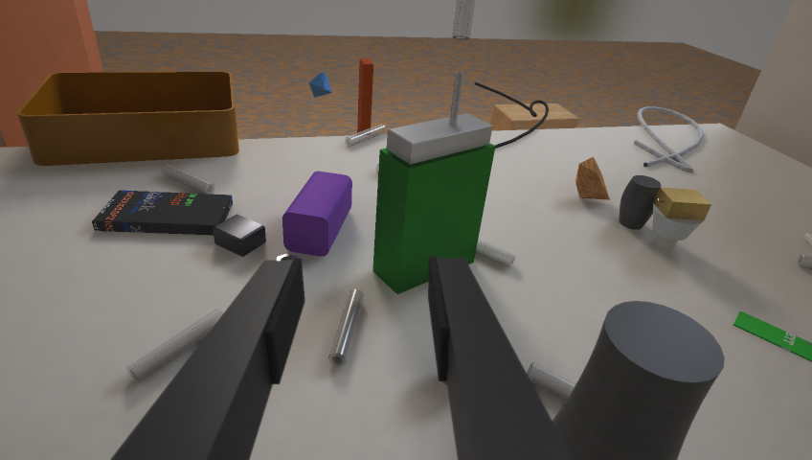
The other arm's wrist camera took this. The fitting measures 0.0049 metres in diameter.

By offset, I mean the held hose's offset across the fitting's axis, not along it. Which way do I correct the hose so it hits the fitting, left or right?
right
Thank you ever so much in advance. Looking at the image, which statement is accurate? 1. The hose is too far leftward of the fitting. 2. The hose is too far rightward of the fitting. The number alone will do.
1
